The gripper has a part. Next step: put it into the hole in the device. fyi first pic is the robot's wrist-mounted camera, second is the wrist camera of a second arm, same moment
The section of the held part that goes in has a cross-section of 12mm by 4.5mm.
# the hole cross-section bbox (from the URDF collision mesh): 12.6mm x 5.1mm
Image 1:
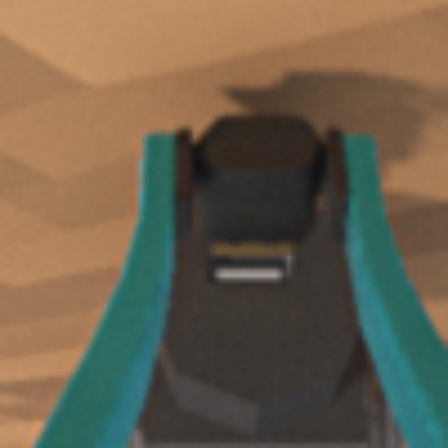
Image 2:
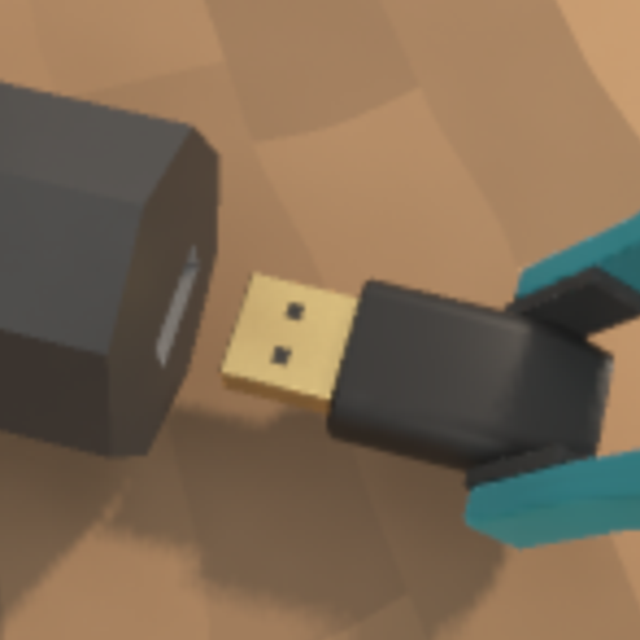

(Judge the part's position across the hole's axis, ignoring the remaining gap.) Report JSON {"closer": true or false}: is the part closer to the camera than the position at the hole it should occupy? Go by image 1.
{"closer": false}
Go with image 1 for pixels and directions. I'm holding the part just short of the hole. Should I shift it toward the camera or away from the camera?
I should shift it toward the camera.
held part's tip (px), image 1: [251, 241]
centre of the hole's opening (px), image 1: [249, 267]
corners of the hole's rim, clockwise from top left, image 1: [208, 251], [290, 251], [290, 283], [208, 282]
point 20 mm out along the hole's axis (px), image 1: [253, 225]
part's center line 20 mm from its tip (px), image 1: [256, 195]
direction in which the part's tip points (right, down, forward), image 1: [-0.07, 0.41, 0.91]
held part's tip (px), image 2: [237, 330]
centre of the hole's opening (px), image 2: [178, 305]
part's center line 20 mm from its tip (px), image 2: [420, 374]
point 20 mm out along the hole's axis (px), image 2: [362, 350]
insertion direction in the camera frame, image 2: [-0.97, -0.23, 0.09]
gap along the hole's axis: 6 mm
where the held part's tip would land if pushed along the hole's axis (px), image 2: [179, 316]
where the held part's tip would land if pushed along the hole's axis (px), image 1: [250, 254]
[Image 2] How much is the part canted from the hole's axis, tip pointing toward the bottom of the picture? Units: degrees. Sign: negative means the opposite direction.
0
